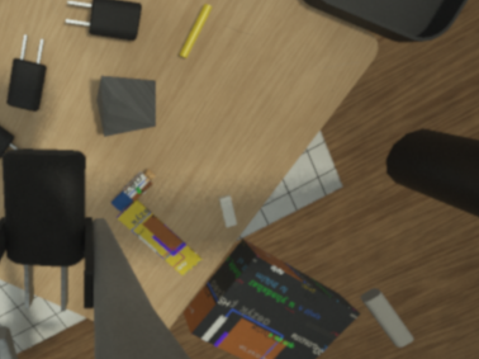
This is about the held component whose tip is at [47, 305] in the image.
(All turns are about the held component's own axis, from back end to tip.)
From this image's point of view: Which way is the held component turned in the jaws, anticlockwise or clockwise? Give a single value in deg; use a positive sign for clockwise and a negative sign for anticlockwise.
+6.8

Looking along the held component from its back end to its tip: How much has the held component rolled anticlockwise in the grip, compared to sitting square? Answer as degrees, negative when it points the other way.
-6.8

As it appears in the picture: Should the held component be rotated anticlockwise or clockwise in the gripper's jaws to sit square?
Anticlockwise

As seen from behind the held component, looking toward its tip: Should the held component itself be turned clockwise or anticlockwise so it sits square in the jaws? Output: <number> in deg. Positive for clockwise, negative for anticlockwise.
-6.8
